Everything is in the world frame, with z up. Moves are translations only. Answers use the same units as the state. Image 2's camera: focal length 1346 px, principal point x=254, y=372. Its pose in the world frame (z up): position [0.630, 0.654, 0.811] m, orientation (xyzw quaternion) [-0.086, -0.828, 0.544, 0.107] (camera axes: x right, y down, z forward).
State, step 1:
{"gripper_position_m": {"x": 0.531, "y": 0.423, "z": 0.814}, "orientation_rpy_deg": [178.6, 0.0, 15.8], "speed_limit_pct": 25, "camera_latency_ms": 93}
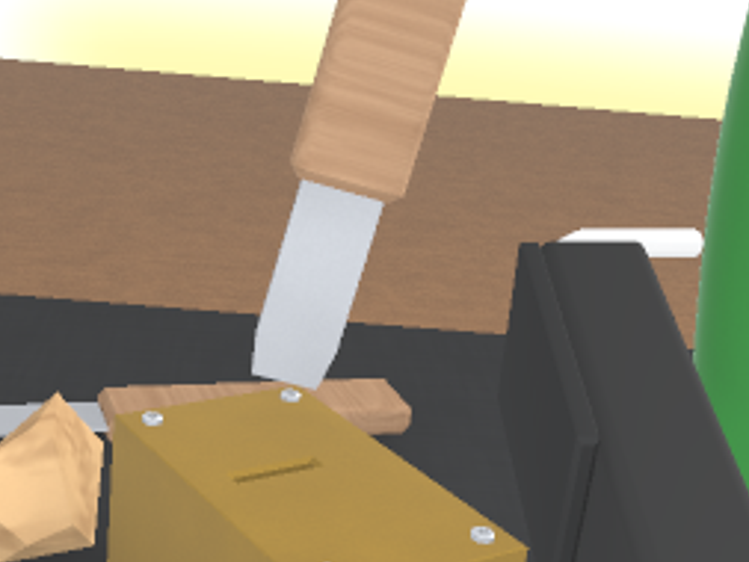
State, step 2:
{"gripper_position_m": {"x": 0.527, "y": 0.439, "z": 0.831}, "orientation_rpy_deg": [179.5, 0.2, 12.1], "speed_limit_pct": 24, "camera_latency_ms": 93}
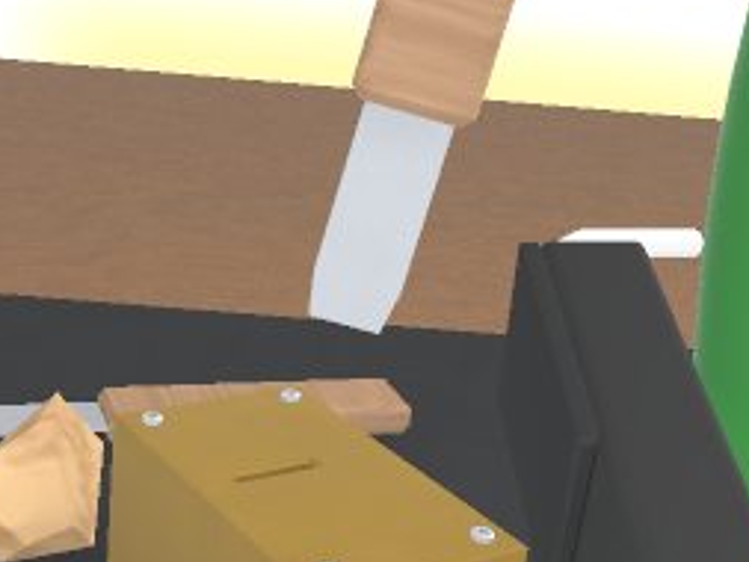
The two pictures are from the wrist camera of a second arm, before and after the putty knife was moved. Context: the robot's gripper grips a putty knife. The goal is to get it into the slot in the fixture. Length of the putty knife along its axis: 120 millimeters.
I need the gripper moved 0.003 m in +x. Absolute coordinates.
{"x": 0.530, "y": 0.439, "z": 0.831}
